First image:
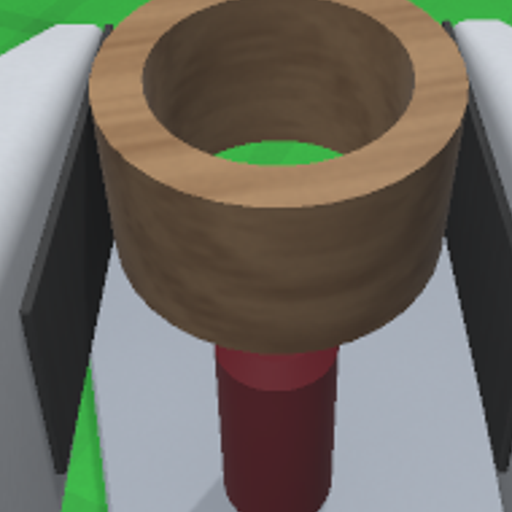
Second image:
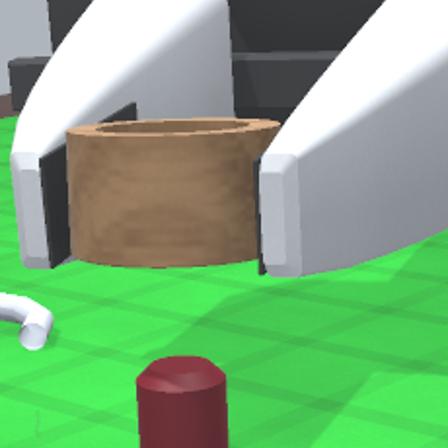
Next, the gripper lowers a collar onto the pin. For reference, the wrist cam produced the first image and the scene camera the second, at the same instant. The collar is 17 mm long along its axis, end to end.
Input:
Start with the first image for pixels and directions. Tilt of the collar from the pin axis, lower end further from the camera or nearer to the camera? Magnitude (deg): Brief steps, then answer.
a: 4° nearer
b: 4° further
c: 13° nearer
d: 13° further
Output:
Lower end at (278, 220)
10 mm back along its center line: (278, 139)
If it were straight, that would be at (278, 133)
The difference has a component of 5.3 px nearer to the camera
At about 7.39 px/mm, that's 5.3 / 7.39 = 0.7 mm
Its top leans asin(0.7 / 10) = 4° that way, so its lower end points further from the camera
Final answer: b
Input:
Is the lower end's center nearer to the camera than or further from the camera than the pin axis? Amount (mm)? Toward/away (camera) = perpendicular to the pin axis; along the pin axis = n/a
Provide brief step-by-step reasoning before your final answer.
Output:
The first image: lower end at (278, 220), pin at (276, 327)
The second image: lower end at (175, 250), pin at (180, 364)
Let g be the gap along the axis, d the offset away from the first image's camera, and s the offset to the right in the first image
s ≈ 0.3 mm
In the first image it looks 9.5 mm out along the axis: 0.65 g + 0.76 d = 9.5
In the second image it looks 15.9 mm out along the axis: 0.96 g - 0.28 d + 0.1 s = 15.9
Solving: g = 16.1 mm, d = -1.3 mm
Final answer: nearer, 1.3 mm
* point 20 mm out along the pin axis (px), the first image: (274, 178)
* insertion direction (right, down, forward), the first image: [0.01, 0.77, 0.64]
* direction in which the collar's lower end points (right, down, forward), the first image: [0.01, 0.72, 0.69]
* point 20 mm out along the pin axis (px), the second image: (173, 226)
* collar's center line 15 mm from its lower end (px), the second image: (173, 142)
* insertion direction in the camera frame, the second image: [0.06, 0.95, 0.32]
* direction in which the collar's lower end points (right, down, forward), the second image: [0.04, 0.97, 0.26]
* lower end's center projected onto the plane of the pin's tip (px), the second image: (181, 361)
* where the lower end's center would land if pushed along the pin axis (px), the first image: (279, 337)
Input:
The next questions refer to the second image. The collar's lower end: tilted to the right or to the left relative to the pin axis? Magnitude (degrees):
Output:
left, 1°
